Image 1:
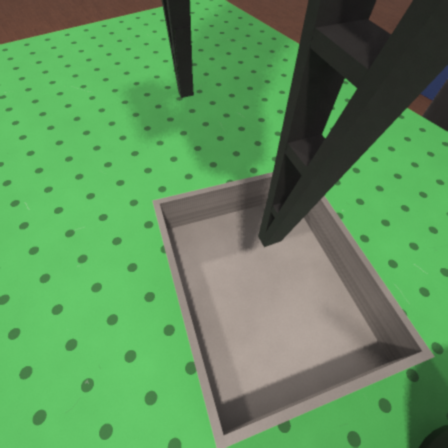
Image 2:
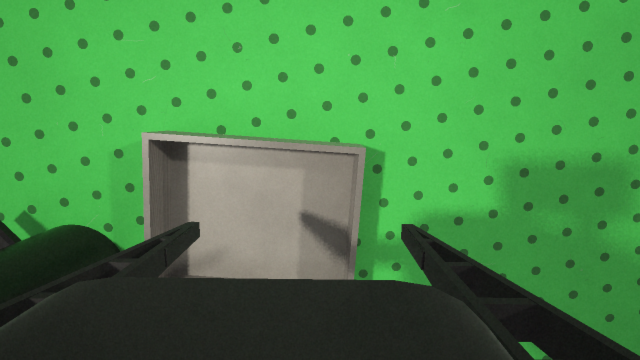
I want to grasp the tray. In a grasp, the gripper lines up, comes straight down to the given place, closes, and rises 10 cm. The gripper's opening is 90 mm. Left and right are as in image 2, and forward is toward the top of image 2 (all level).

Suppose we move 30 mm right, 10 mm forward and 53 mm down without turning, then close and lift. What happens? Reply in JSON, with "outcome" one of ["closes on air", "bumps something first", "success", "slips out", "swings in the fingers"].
{"outcome": "closes on air"}

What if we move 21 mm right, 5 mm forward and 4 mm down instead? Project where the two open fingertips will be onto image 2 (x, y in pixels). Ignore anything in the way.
(247, 216) and (445, 218)

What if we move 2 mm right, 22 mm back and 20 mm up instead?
(189, 298) and (414, 300)
